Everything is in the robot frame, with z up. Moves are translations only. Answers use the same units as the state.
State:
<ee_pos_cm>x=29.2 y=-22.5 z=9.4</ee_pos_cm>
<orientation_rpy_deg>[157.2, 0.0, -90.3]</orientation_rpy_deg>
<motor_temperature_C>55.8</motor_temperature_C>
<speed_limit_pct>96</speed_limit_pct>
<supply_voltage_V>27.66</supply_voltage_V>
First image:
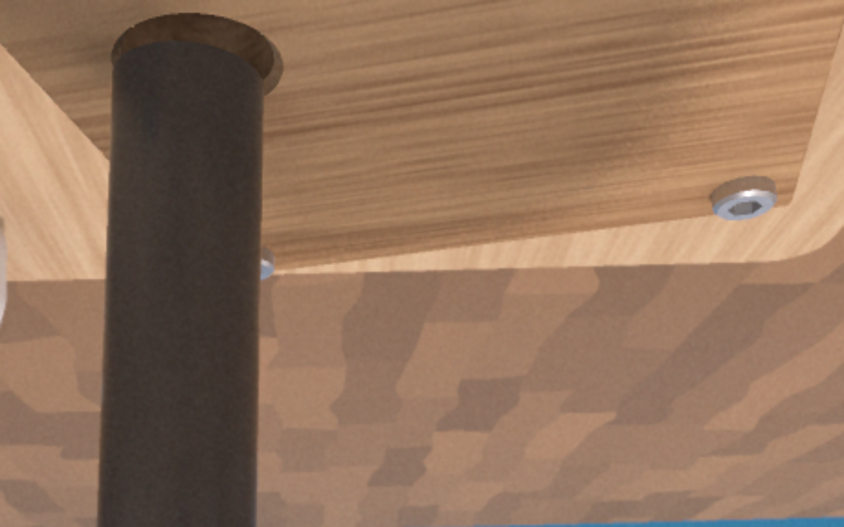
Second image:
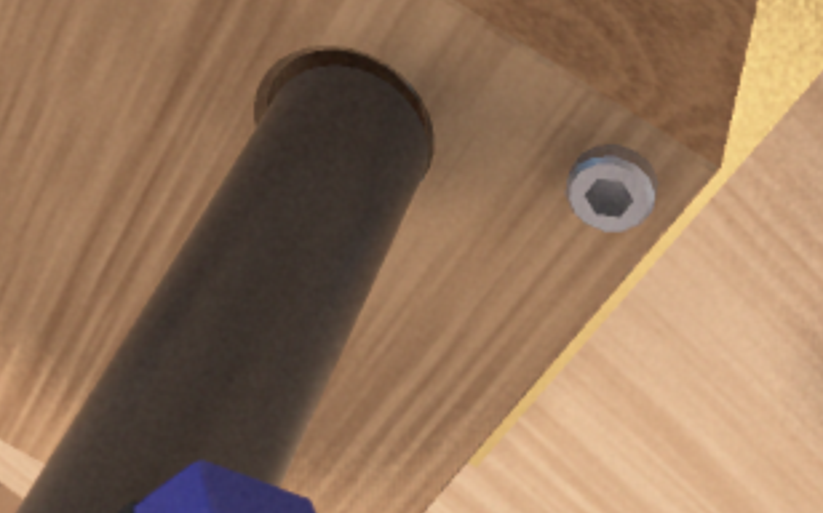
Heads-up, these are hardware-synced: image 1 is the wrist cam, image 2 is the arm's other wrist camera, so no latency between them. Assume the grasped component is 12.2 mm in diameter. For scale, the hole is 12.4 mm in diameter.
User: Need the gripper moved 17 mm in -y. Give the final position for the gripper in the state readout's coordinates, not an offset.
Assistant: x=29.2 y=-24.2 z=9.4

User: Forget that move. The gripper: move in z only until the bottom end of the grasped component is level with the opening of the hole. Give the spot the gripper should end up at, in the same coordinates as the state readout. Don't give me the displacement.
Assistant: x=29.2 y=-22.5 z=9.2
